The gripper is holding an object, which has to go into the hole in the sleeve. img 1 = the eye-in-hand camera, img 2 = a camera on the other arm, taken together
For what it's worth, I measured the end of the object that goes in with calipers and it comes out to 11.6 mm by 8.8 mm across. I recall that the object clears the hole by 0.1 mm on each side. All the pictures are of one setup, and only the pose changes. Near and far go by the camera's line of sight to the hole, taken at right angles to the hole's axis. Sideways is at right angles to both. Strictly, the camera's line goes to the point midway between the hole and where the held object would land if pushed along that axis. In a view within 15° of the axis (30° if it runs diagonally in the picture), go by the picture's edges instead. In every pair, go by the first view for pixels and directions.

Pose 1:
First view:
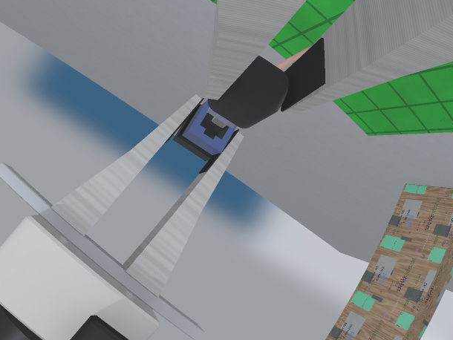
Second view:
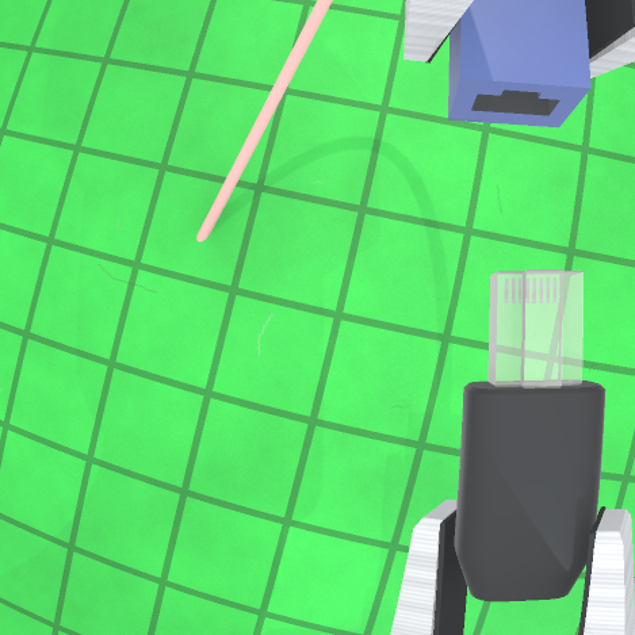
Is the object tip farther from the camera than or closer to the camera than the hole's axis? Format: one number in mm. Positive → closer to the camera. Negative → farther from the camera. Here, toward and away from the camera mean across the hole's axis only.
1.9
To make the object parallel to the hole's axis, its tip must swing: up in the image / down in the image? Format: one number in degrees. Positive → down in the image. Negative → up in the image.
-2.9
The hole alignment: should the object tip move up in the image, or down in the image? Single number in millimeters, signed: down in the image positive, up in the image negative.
2.8
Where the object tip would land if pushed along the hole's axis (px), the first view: (208,122)
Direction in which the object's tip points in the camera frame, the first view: [-0.04, 0.11, 0.99]

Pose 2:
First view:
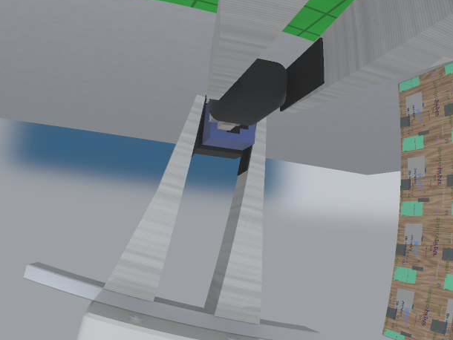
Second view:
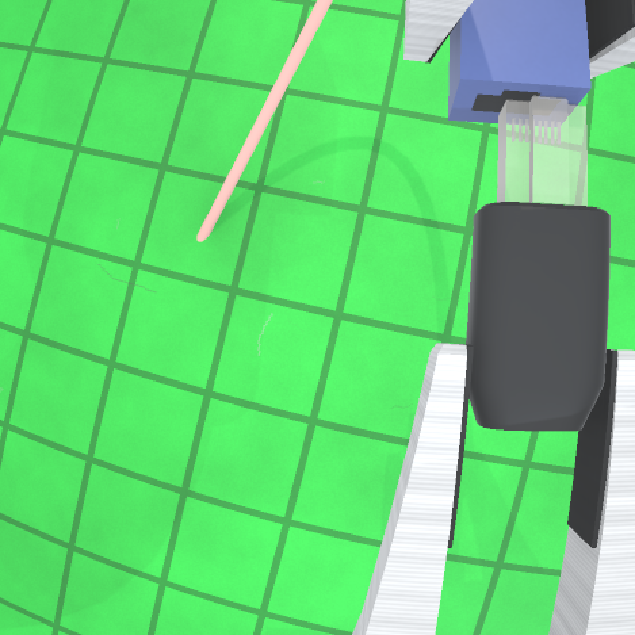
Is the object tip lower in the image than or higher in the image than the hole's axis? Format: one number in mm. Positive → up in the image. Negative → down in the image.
1.0
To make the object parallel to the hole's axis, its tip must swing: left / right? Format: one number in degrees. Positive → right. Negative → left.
0.1
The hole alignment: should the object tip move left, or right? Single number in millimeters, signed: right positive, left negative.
4.0
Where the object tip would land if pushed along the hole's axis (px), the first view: (224,116)
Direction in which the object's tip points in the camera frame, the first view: [-0.03, 0.14, 0.99]

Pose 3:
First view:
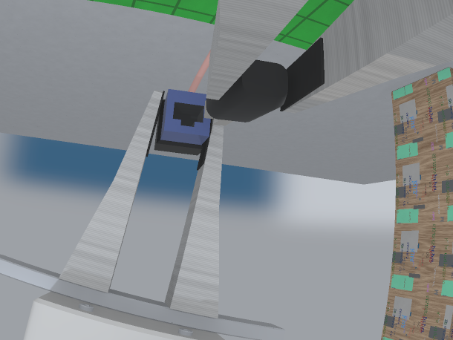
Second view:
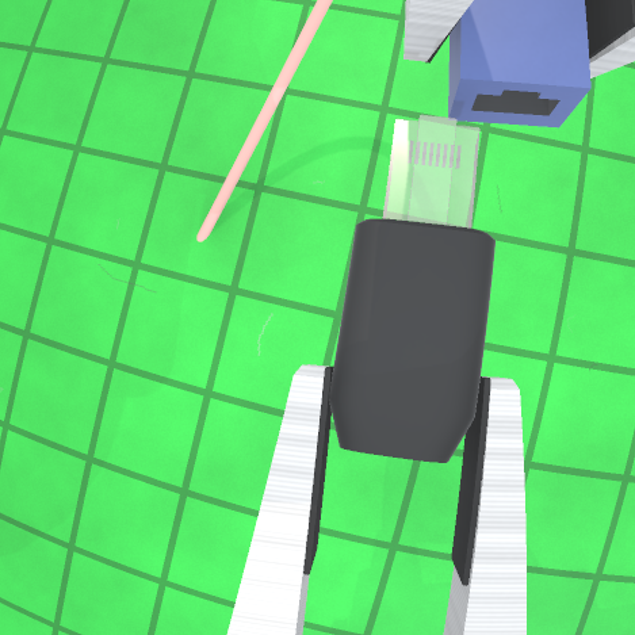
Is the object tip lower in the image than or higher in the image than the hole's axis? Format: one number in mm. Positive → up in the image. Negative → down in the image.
-0.7
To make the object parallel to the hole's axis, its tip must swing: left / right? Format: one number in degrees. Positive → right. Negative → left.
3.1
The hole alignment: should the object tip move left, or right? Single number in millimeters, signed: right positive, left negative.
-11.1
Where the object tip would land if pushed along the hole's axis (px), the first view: (216,114)
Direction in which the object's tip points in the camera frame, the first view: [-0.09, 0.09, 0.99]

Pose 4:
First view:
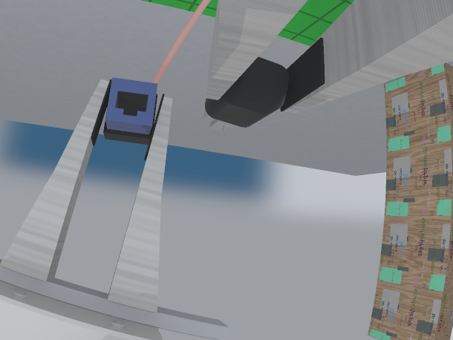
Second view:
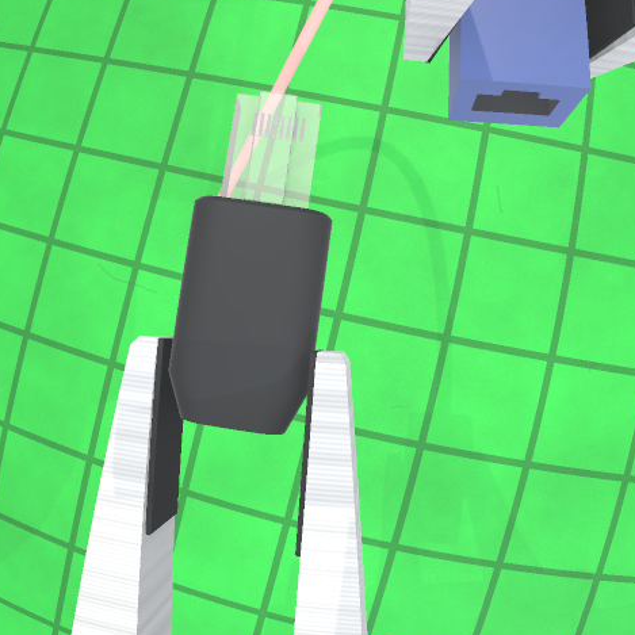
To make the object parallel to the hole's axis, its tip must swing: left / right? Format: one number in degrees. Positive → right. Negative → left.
2.2
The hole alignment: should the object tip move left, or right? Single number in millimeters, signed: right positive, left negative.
-31.7
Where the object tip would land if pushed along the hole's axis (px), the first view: (216,117)
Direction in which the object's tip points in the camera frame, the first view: [-0.10, 0.15, 0.98]

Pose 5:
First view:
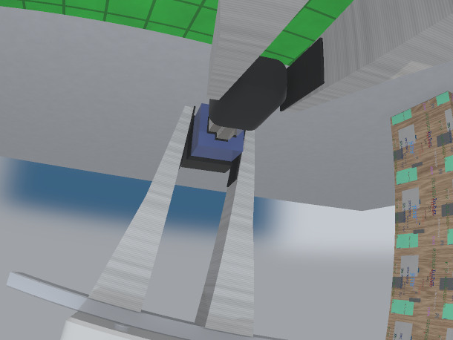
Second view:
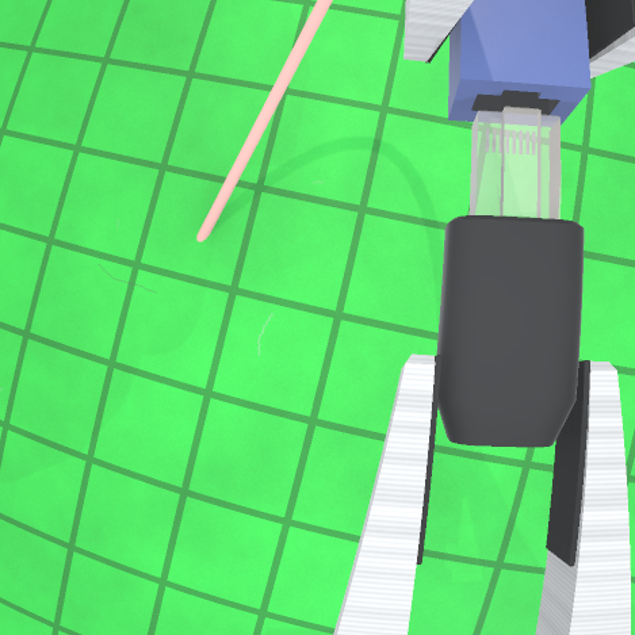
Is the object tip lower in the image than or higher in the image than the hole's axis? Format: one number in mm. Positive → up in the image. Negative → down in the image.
-0.1
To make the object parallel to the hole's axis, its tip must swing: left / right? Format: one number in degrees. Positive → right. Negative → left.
0.0
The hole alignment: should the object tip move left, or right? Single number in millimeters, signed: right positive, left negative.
0.0
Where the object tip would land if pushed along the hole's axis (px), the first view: (222,127)
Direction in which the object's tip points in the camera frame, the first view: [-0.04, 0.25, 0.97]
